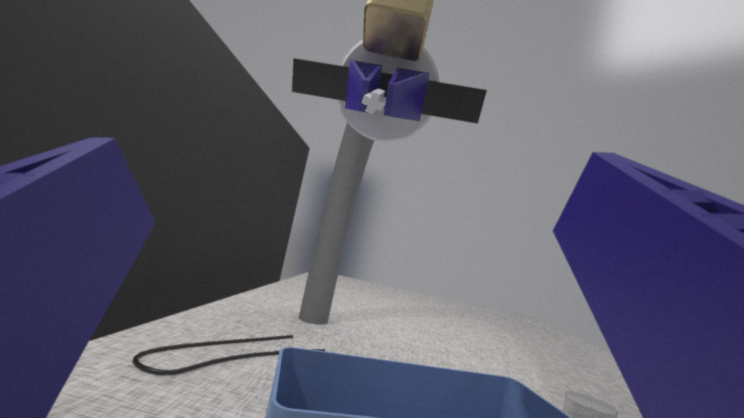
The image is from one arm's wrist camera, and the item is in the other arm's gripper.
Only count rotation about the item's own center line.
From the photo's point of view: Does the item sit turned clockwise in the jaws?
yes
